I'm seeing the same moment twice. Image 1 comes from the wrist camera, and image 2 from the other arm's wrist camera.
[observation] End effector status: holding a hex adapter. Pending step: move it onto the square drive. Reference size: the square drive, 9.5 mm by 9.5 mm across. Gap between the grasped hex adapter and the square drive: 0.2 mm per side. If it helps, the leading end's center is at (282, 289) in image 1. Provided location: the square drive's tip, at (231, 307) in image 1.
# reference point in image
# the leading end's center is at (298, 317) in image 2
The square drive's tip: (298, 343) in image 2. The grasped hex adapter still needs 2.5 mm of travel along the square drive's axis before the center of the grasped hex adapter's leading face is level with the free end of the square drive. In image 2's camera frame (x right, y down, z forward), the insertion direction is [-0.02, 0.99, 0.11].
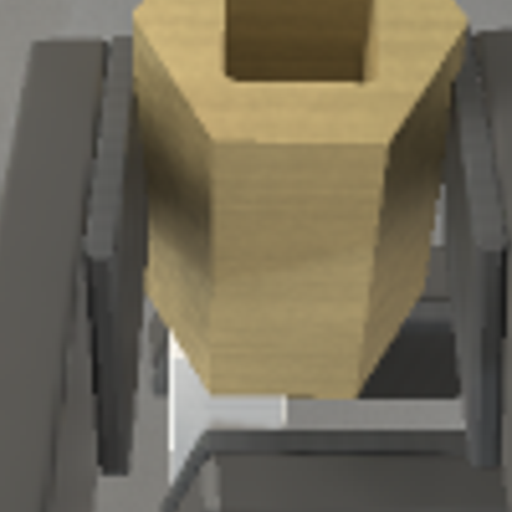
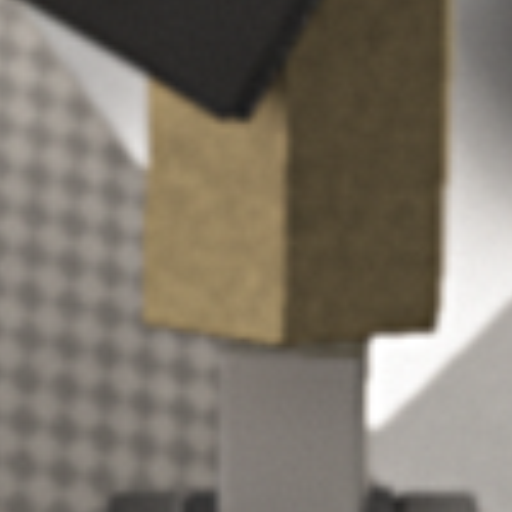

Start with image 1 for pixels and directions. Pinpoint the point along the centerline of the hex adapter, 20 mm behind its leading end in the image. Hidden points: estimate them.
(291, 158)
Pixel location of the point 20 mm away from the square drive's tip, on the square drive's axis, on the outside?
(234, 179)
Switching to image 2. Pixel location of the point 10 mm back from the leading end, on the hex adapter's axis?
(301, 166)
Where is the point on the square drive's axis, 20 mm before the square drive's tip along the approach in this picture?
(304, 46)
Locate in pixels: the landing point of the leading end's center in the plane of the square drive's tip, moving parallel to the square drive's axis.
(298, 354)
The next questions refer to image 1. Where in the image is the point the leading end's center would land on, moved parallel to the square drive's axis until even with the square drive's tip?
(281, 304)
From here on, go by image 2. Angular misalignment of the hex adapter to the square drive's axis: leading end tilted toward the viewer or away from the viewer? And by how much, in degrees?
0.0°
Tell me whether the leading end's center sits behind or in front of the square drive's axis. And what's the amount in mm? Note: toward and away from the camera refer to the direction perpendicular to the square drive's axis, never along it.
4.0 mm in front
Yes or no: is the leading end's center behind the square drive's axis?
No
